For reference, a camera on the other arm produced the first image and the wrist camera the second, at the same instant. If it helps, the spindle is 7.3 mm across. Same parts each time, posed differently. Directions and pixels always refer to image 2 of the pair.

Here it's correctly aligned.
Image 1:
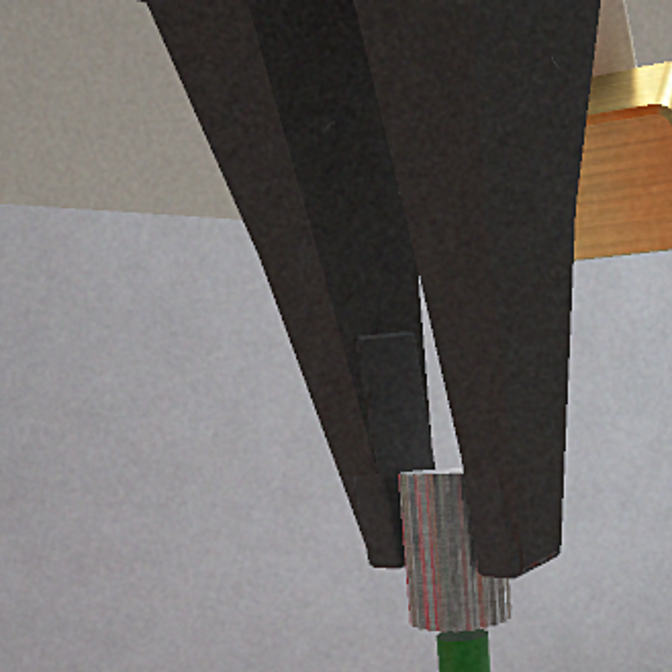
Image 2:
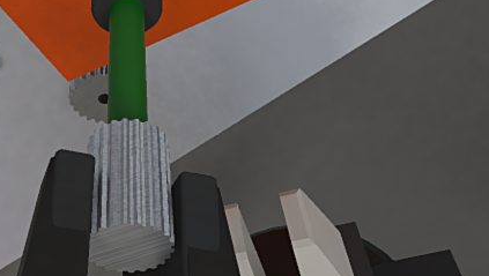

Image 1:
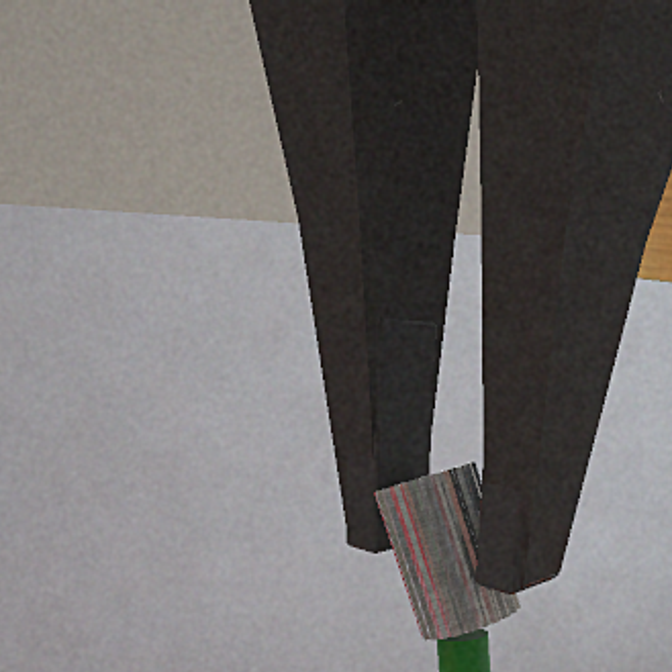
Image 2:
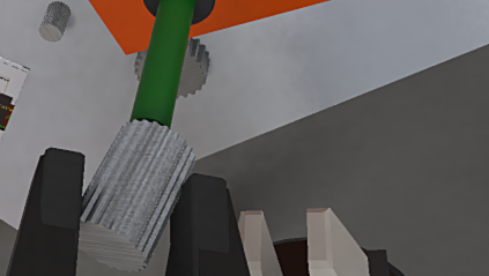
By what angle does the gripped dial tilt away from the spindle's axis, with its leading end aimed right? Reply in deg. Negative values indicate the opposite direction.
13

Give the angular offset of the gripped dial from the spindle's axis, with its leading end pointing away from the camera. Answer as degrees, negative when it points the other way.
-5
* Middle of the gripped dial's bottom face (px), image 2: (157, 147)
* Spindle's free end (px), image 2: (148, 131)
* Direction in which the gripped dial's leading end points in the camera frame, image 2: [0.43, -0.74, 0.53]
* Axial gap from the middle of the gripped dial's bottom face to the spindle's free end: 2.3 mm
